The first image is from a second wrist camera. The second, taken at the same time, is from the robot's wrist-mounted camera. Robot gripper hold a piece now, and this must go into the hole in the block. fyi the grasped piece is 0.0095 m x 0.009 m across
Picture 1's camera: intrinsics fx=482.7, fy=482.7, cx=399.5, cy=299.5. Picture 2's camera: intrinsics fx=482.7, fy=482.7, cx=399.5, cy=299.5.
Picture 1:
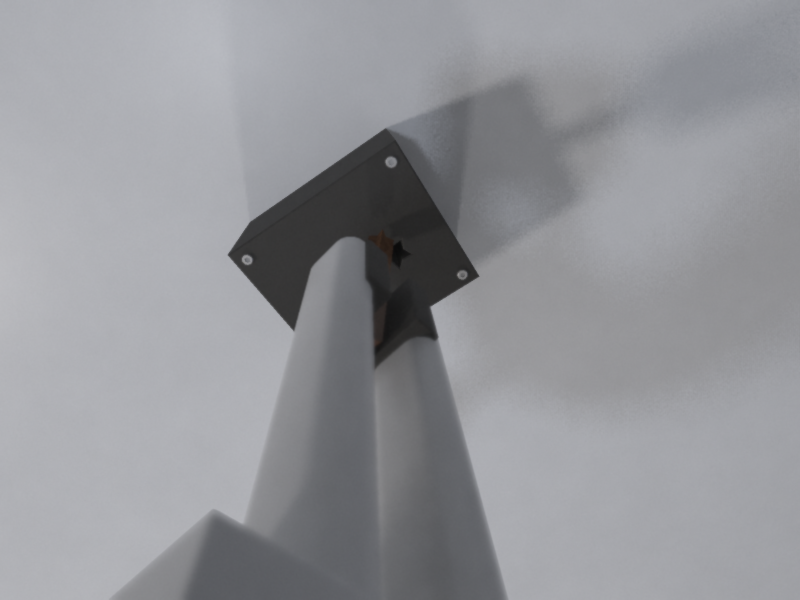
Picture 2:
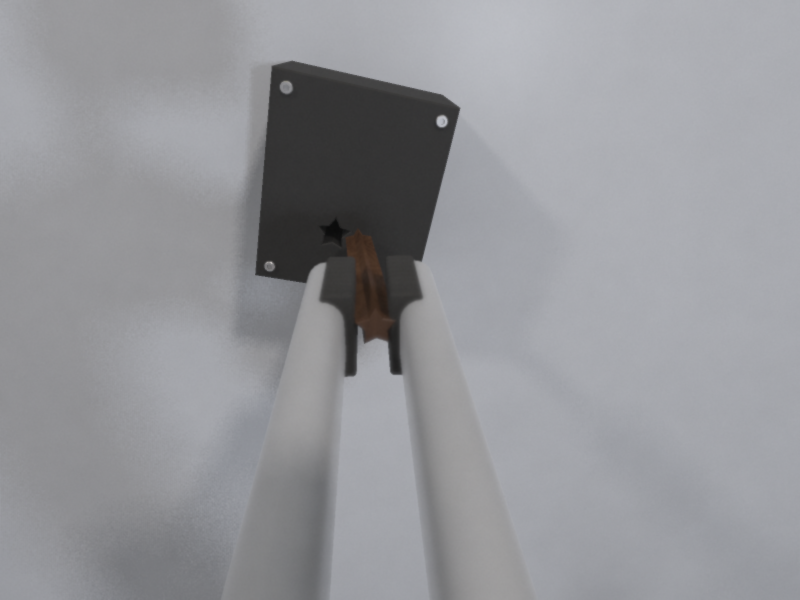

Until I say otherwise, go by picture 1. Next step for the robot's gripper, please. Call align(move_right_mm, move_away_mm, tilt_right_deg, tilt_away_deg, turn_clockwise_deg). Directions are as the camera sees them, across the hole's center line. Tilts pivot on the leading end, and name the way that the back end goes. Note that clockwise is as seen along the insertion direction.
align(4.5, 8.5, 7, 1, 12)
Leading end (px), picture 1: (380, 241)
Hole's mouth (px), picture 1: (396, 254)
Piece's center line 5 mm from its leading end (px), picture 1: (380, 245)
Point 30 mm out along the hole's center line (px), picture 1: (404, 282)
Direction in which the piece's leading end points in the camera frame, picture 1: [0.02, -0.43, 0.90]
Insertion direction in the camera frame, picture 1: [-0.10, -0.41, 0.91]
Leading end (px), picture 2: (358, 240)
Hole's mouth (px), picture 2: (333, 234)
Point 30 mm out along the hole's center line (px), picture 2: (327, 266)
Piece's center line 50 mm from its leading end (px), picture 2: (368, 287)
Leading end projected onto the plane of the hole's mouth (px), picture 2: (358, 235)
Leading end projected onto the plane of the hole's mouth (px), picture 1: (379, 236)
